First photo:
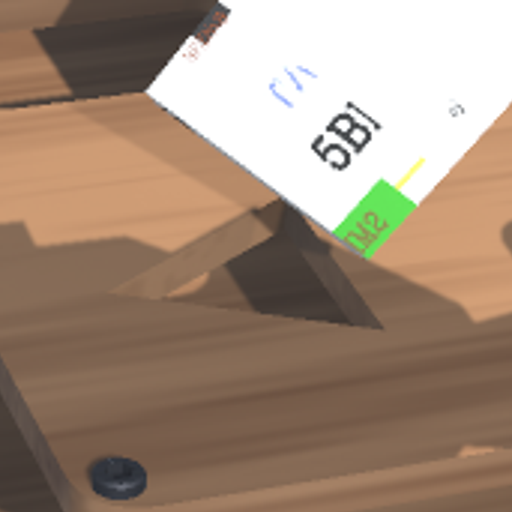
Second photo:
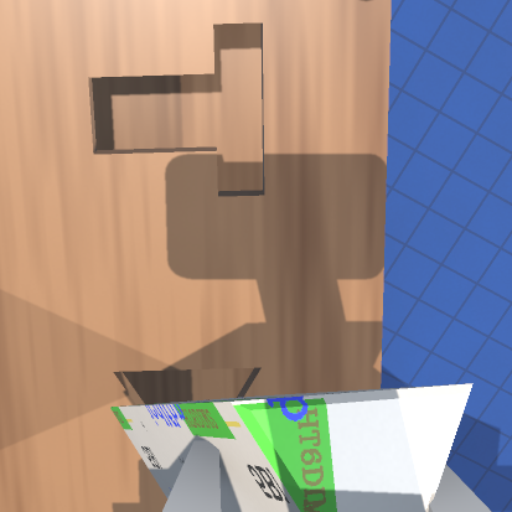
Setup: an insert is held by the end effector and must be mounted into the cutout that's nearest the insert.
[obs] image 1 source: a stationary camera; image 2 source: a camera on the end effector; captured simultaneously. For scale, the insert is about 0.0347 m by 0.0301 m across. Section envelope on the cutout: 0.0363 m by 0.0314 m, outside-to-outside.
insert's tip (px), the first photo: (269, 144)
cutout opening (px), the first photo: (259, 270)
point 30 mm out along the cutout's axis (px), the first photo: (273, 59)
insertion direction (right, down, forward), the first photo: [-0.03, 0.76, 0.65]
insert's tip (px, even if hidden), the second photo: (187, 446)
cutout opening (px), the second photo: (188, 408)
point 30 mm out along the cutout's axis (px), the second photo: (185, 477)
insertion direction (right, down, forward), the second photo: [0.00, -0.26, 0.97]
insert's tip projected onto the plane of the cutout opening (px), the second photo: (188, 407)
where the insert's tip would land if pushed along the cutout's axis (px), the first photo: (261, 270)

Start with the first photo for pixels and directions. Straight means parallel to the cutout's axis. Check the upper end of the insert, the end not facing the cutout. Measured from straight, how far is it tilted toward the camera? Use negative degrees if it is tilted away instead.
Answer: 7°

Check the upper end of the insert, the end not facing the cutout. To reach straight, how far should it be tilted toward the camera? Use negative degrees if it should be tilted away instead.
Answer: -7°

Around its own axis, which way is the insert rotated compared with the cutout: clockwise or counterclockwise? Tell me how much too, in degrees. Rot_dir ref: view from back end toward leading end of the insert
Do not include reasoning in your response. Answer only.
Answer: clockwise, 2°

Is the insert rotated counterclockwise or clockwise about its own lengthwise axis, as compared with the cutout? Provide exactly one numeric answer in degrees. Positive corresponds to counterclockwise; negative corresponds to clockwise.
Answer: -2

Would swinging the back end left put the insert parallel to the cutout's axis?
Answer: yes

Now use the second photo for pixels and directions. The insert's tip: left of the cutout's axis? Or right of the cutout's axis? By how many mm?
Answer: 0.0 mm
